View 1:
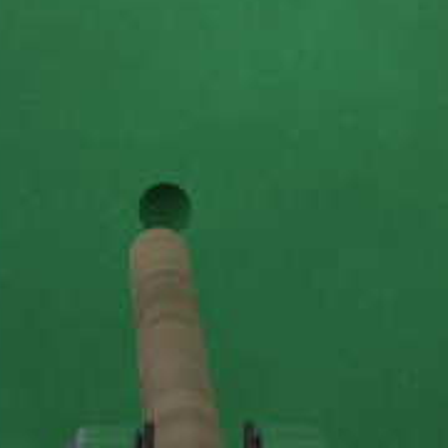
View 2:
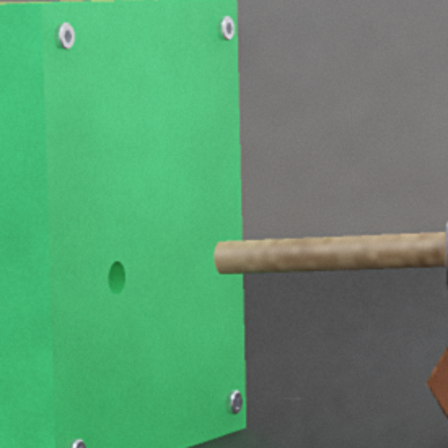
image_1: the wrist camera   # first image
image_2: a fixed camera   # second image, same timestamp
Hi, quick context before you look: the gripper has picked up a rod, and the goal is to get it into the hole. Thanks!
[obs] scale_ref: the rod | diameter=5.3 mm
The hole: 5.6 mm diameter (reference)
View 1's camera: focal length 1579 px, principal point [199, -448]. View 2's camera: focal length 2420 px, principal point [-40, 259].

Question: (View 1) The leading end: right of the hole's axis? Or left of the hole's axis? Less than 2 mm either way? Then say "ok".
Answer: ok

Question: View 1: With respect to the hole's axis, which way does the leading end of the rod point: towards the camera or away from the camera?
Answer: away

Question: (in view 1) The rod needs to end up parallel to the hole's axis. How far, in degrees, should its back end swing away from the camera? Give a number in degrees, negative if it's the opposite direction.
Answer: 3

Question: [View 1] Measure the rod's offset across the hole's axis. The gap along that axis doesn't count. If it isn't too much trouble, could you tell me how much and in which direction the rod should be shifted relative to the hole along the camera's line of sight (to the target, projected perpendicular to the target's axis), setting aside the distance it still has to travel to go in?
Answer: 3.8 mm away from the camera

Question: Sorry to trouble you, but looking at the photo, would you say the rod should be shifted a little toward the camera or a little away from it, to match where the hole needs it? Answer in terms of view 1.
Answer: away

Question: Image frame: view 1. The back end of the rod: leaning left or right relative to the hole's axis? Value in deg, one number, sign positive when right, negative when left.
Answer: 4

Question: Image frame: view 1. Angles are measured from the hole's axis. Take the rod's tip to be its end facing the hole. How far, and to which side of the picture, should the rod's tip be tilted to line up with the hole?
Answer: 4° to the right
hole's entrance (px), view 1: [165, 209]
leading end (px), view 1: [158, 257]
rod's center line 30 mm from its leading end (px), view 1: [180, 420]
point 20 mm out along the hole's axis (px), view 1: [160, 301]
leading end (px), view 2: [221, 258]
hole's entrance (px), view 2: [116, 277]
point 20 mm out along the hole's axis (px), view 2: [223, 281]
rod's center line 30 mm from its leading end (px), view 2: [398, 251]
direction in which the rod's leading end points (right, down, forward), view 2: [-0.86, 0.03, 0.50]
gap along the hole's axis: 19.7 mm
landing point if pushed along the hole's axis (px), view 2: [115, 254]
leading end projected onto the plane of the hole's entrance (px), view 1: [163, 172]

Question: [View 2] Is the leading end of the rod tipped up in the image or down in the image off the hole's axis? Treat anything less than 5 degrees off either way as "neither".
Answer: neither

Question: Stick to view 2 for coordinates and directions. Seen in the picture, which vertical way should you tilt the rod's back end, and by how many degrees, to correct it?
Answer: Down, 4°
